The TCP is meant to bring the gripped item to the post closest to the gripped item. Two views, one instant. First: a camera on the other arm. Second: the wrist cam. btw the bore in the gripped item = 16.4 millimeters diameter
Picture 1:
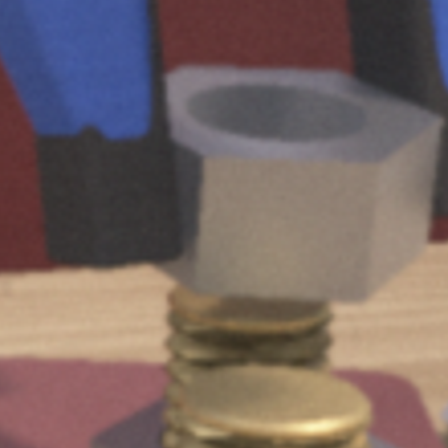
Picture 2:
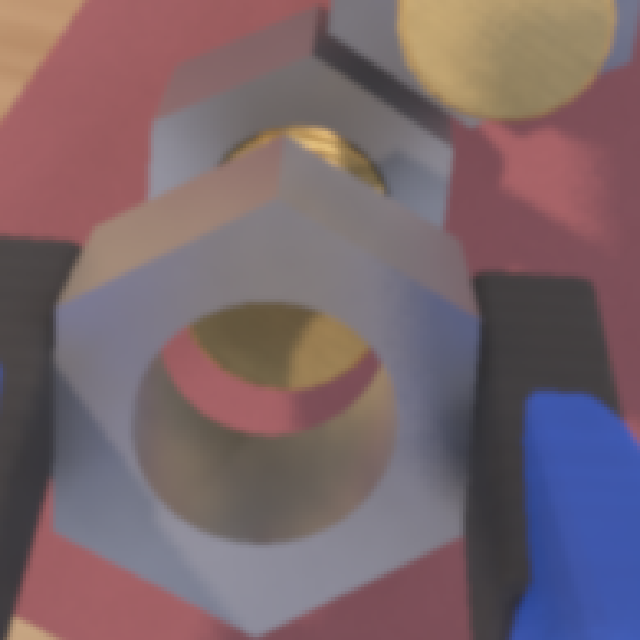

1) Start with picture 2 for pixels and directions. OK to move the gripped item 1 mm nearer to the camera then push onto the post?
No. That move goes the wrong way. Tilt the gripped item's rear end 7° further from the camera, pivoting on its leading end. Move the gripped item 1 mm further from the camera. Then push it straight on.
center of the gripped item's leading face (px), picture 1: [262, 245]
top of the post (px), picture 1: [249, 295]
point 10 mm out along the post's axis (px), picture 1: [252, 195]
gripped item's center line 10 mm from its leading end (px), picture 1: [271, 147]
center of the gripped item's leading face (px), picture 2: [275, 329]
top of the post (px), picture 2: [284, 307]
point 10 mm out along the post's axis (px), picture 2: [274, 384]
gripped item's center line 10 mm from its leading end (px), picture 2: [268, 397]
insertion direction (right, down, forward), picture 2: [-0.05, -0.32, 0.95]
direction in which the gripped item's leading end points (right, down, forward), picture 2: [-0.09, -0.20, 0.98]
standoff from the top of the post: 5 mm
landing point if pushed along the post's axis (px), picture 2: [280, 290]
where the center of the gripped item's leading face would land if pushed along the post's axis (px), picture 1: [261, 298]
